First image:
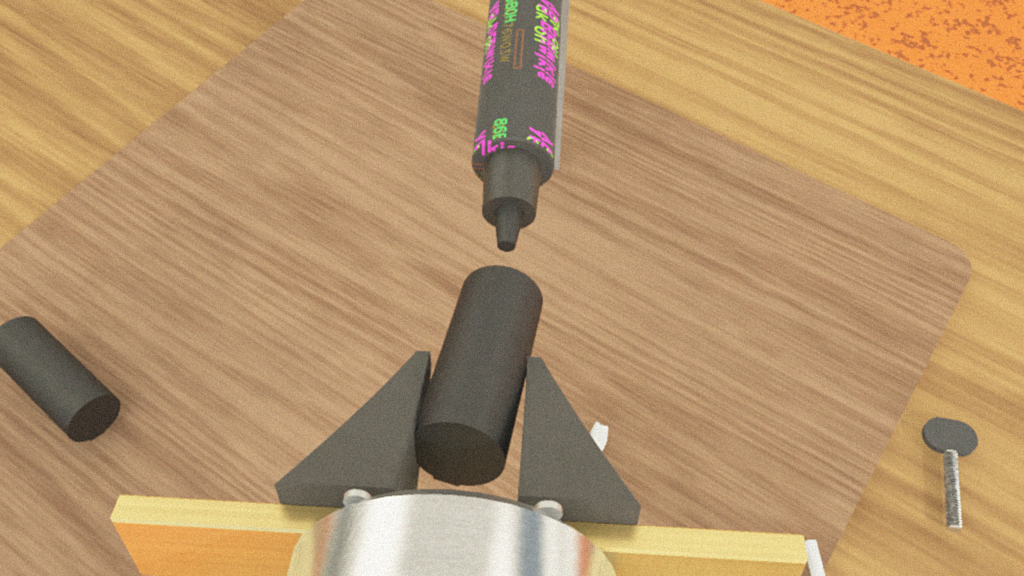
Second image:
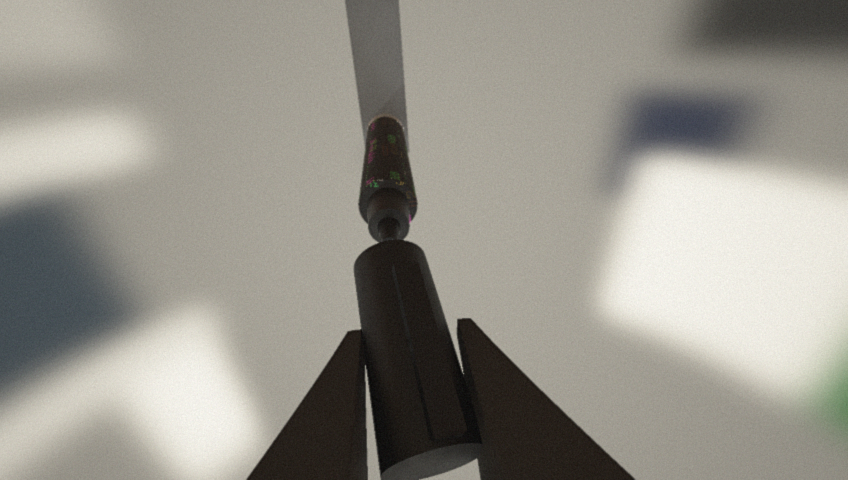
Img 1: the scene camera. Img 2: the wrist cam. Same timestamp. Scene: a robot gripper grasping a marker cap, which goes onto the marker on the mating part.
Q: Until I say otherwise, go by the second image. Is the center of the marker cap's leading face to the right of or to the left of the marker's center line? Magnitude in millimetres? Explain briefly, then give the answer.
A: Leading end at (390, 264), marker at (389, 243)
Gap along the axis ≈ 14.2 mm
Pushed straight on, it lands at (389, 239)
Its miss has a component of 0.1 px to the left
Scale that way ≈ 3.16 px/mm
Offset = 0.1 / 3.16 = 0.0 mm
So: 0.0 mm
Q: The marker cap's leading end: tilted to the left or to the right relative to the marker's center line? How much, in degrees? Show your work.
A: Leading end at (390, 264)
50 mm back along its center line: (433, 460)
If it were straight, that would be at (396, 437)
The difference has a component of 38.5 px to the right
At about 5.59 px/mm, that's 38.5 / 5.59 = 6.9 mm
Its rear end leans asin(6.9 / 50) = 8° that way, so its leading end points to the left
So: 8° left
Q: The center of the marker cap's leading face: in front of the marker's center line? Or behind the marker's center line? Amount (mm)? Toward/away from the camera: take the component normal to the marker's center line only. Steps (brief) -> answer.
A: The second image: leading end at (390, 264), marker at (389, 243)
The first image: leading end at (502, 296), marker at (506, 246)
Let g be the gap along the axis, d the offset away from the second image's camera, and s the offset to the right in the second image
s ≈ 0.0 mm
In the second image it looks 6.0 mm out along the axis: 0.53 g + 0.85 d = 6.0
In the first image it looks 12.5 mm out along the axis: 0.81 g - 0.59 d - 0.01 s = 12.5
Solving: g = 14.1 mm, d = -1.8 mm
So: 1.8 mm in front
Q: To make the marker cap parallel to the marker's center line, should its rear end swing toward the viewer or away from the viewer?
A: Toward
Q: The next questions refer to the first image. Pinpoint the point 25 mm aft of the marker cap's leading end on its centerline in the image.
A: (482, 367)
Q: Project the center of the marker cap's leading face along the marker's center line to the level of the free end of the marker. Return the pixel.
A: (506, 250)
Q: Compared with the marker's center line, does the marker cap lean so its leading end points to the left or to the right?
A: Right
